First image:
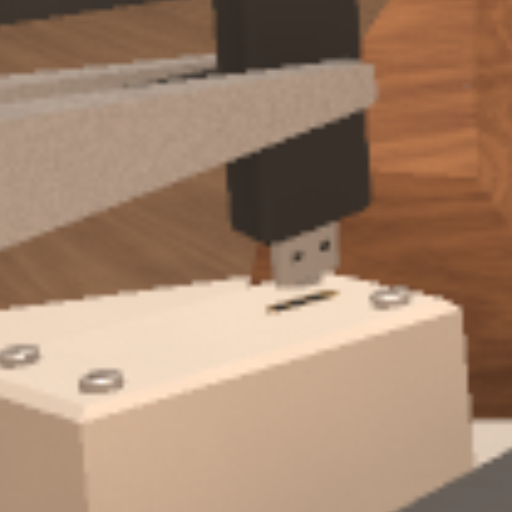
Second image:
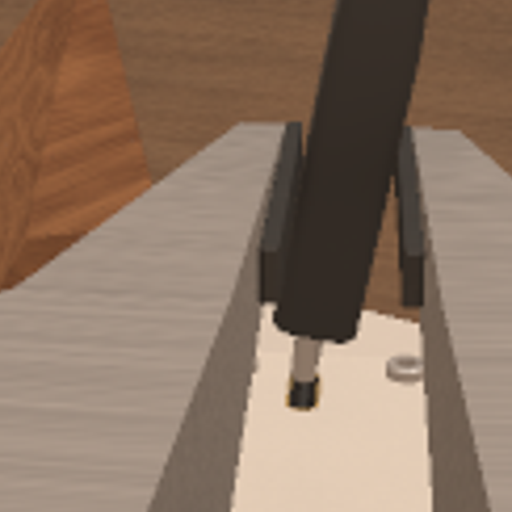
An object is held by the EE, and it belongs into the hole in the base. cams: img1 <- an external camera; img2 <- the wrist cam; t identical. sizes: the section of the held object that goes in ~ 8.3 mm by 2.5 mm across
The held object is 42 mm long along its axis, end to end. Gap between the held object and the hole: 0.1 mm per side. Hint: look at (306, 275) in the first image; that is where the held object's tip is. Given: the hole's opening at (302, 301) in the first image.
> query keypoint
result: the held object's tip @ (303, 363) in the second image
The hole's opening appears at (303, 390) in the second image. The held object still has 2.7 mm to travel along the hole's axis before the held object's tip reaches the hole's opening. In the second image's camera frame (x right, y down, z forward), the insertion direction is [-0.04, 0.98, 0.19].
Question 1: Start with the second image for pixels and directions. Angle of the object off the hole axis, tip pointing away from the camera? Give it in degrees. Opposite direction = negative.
6
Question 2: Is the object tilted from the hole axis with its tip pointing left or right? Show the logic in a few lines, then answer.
Tip at (303, 363)
30 mm back along its center line: (362, 90)
If it were straight, that would be at (309, 75)
The difference has a component of 52.9 px right
At about 10.59 px/mm, that's 52.9 / 10.59 = 5.0 mm
Its rear end leans asin(5.0 / 30) = 10° that way, so its tip points left
So: Left
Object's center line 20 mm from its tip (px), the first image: (293, 108)
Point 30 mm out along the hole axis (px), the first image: (279, 35)
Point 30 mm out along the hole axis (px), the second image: (308, 105)
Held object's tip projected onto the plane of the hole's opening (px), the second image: (303, 387)
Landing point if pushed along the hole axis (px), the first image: (308, 299)
